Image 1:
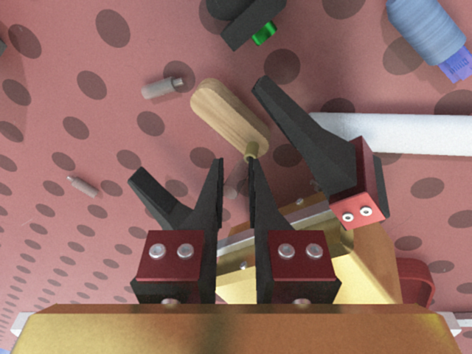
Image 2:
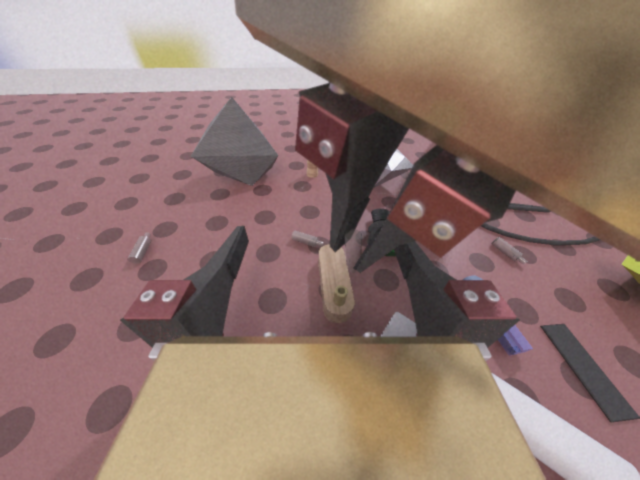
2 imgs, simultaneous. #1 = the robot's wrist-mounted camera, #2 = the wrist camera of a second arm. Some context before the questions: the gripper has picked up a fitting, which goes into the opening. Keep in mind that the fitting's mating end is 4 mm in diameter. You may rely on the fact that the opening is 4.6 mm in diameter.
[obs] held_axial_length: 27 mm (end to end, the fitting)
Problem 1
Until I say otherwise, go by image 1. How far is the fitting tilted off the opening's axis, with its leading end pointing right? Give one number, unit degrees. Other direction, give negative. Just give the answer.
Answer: 11
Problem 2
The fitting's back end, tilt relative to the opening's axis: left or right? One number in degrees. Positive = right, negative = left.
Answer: -11
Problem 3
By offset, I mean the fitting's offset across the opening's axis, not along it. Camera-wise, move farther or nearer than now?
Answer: Farther
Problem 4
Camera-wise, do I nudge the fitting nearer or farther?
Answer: farther
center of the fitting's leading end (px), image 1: (247, 159)
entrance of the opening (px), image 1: (250, 159)
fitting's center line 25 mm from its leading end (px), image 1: (230, 190)
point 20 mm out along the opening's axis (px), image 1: (245, 182)
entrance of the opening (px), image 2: (341, 290)
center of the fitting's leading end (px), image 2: (353, 270)
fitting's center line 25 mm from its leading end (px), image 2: (353, 237)
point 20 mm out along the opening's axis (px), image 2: (345, 272)
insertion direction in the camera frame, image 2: [-0.04, 0.66, 0.75]
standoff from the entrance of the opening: 0.012 m
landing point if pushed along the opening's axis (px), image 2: (350, 281)
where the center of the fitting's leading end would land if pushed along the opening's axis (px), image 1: (250, 146)
